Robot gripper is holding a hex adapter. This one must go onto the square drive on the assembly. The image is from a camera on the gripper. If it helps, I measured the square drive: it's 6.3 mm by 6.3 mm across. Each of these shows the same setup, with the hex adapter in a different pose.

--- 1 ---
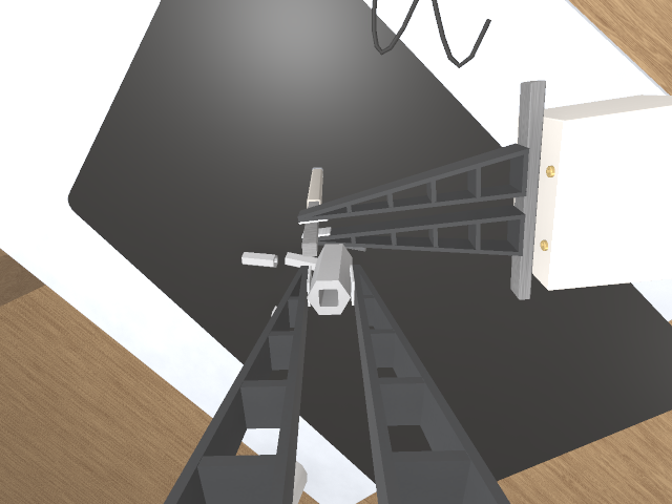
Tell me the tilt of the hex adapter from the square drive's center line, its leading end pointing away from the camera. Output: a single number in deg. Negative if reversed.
2

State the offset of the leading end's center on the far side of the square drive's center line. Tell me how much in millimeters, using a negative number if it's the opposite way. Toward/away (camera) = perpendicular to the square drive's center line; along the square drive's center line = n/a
3.2

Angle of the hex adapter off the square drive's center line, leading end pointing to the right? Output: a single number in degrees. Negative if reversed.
5

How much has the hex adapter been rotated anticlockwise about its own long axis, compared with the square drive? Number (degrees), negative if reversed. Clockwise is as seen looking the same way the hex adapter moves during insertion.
1
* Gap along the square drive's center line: 0.7 mm

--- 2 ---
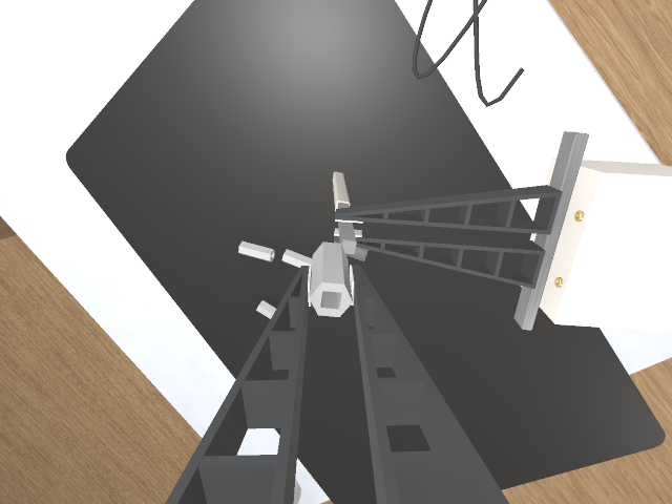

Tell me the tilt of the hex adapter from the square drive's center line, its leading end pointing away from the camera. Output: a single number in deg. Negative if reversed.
-1

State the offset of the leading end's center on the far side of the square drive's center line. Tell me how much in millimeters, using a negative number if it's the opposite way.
1.2

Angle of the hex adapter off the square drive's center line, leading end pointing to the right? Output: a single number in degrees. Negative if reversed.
0

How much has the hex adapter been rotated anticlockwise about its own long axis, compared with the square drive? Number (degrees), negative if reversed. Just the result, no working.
2
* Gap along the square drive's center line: 6.1 mm

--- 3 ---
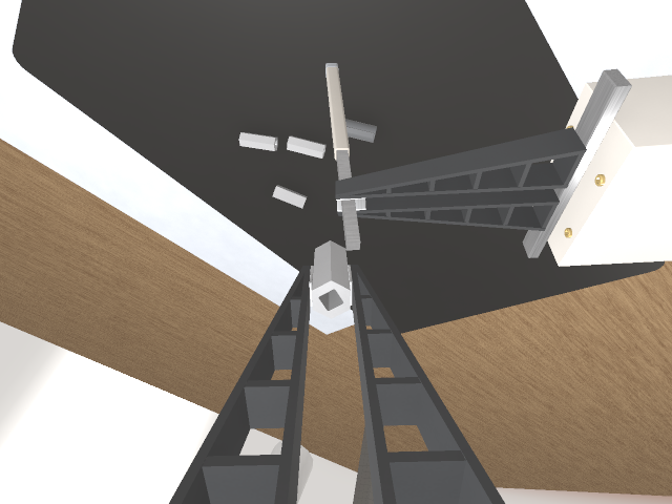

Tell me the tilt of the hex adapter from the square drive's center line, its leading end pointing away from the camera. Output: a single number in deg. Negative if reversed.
29

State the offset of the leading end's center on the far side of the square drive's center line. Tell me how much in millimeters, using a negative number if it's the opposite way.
-3.5

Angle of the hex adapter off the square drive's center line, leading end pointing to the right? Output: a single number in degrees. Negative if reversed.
0

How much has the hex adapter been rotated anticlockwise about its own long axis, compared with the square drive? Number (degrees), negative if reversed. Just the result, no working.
29
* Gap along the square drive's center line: 7.5 mm

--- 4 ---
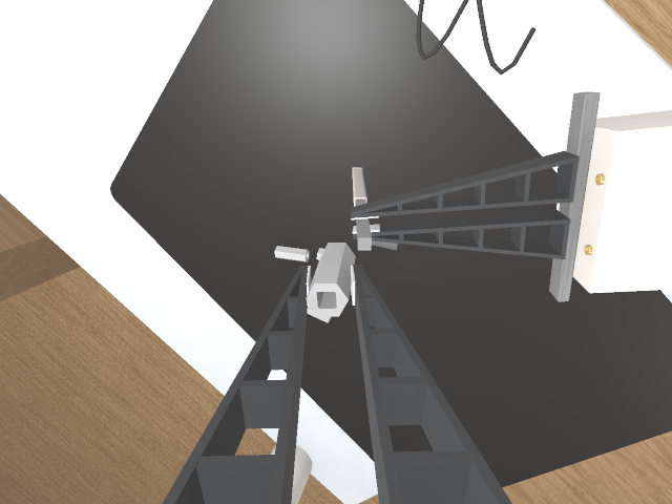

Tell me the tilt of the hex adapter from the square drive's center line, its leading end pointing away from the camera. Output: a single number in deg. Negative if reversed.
0

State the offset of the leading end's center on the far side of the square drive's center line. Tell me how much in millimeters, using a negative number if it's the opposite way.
0.2

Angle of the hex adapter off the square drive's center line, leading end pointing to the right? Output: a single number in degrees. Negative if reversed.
5

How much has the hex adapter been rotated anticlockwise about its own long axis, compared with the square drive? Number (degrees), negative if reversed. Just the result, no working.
3
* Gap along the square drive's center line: 12.7 mm

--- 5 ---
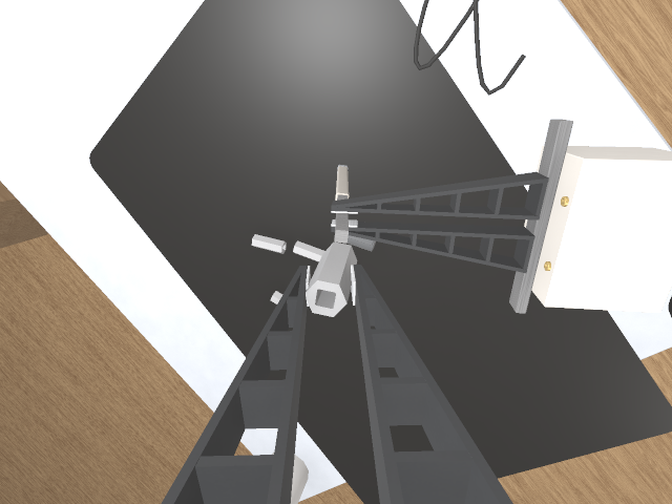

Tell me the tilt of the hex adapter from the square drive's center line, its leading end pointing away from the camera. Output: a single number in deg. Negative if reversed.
1

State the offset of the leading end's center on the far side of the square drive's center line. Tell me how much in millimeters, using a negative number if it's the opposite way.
2.2

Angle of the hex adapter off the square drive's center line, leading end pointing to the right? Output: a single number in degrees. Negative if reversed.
7

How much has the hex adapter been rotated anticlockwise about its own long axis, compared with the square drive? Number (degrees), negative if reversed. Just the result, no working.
-2
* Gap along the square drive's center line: 19.5 mm

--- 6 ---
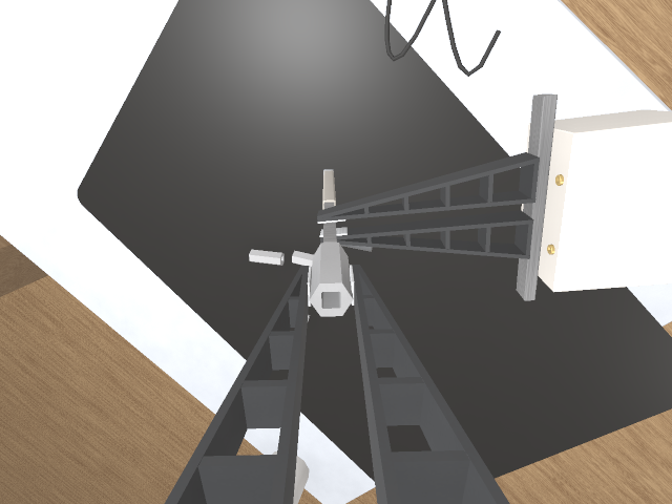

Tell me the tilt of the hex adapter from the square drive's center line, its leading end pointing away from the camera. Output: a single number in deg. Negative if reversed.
0

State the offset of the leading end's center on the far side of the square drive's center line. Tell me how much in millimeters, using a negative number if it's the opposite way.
0.0

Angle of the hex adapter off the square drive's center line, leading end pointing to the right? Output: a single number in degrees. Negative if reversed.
0

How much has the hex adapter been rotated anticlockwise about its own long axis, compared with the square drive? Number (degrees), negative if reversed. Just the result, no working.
0
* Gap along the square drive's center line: 9.1 mm

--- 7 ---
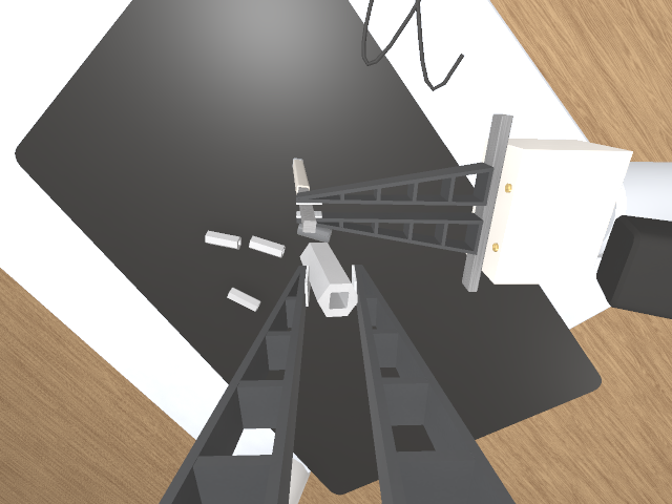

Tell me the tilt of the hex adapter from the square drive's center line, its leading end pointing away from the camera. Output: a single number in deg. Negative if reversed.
-2

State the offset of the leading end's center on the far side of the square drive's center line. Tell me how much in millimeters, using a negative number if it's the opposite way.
3.7

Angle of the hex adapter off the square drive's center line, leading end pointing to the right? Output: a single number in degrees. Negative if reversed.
-7

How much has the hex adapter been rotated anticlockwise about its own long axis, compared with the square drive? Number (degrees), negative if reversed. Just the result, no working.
2
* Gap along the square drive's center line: 28.0 mm

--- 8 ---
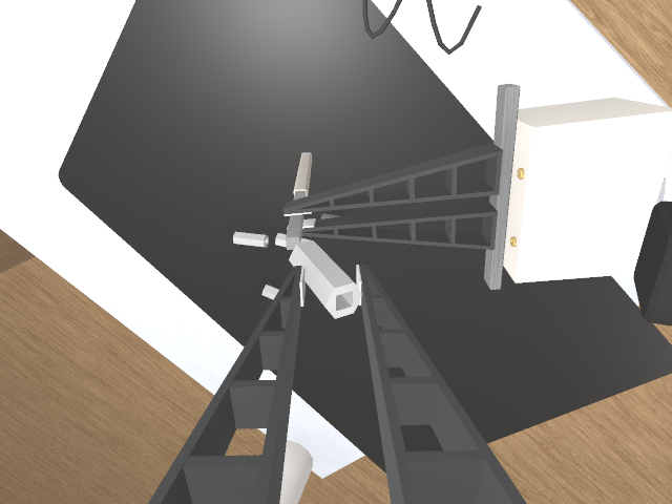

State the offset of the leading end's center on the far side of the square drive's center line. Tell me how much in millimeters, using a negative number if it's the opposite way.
-1.7

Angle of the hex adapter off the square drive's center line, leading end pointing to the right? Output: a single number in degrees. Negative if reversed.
-24

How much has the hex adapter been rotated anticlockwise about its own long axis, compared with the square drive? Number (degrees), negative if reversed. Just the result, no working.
0
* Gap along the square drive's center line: 13.4 mm
